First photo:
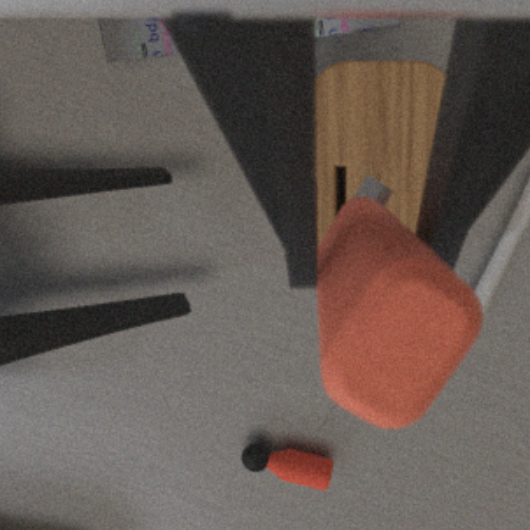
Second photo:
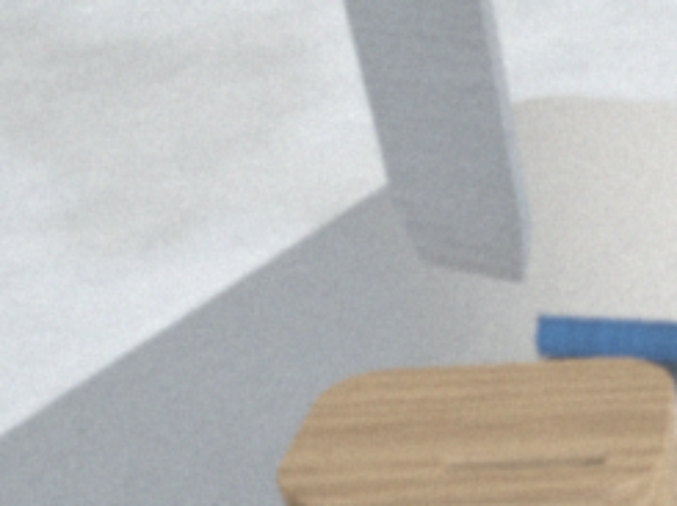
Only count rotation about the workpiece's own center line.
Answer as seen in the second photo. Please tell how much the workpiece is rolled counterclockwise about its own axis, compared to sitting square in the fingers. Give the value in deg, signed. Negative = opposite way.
-31
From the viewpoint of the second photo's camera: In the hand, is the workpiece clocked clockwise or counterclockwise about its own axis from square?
Clockwise
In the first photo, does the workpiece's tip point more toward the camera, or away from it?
Away
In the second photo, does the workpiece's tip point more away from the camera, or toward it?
Away
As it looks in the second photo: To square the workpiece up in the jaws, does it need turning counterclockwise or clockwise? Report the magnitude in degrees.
31 degrees counterclockwise
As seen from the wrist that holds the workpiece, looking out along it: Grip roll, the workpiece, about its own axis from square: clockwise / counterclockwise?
Clockwise
